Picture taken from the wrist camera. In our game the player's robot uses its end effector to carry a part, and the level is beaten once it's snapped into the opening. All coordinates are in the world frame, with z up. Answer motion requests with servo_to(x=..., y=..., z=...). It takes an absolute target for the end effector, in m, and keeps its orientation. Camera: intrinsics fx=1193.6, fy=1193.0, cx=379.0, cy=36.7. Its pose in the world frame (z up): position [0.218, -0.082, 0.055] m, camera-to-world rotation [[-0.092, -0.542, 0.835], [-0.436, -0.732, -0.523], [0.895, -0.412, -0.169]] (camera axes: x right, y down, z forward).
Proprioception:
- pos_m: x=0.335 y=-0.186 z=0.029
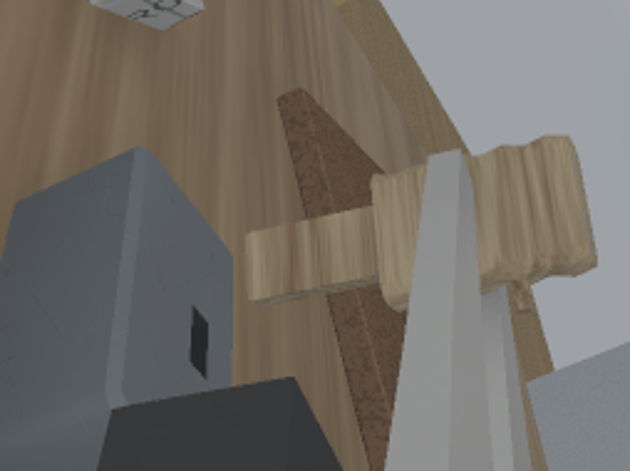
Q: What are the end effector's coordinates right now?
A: x=0.335 y=-0.186 z=0.029
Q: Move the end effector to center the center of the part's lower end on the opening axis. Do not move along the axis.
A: servo_to(x=0.333, y=-0.193, z=0.029)
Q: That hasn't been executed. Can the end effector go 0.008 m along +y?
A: servo_to(x=0.335, y=-0.178, z=0.029)
